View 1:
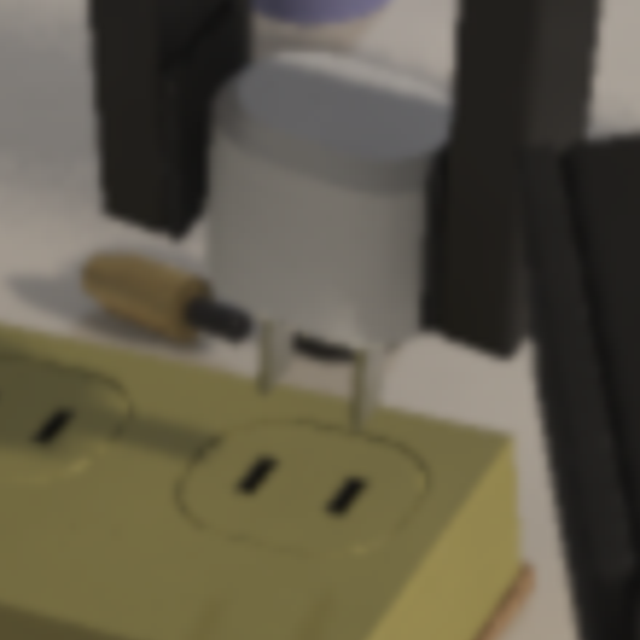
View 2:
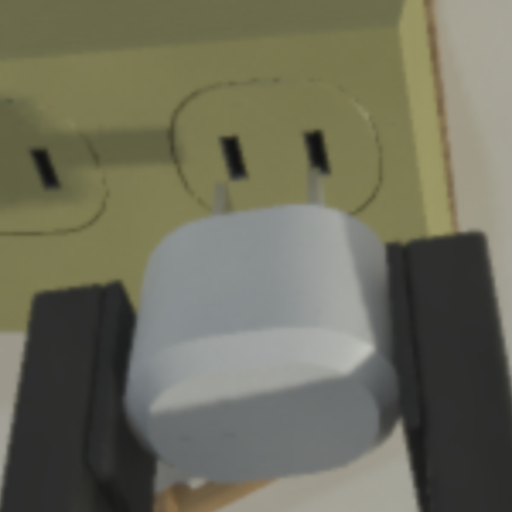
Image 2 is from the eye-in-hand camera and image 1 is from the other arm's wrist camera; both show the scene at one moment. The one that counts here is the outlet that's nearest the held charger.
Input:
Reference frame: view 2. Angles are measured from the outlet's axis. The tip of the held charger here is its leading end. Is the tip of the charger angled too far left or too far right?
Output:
Too far left
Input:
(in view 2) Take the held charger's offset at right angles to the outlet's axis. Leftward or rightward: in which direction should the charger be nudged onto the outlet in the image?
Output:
Leftward
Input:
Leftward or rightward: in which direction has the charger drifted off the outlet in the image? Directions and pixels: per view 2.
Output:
Rightward
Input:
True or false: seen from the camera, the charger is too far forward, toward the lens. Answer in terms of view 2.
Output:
True
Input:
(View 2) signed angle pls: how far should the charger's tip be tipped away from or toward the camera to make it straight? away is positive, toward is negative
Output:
-5°
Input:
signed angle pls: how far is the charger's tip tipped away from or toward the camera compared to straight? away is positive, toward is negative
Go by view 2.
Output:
+5°
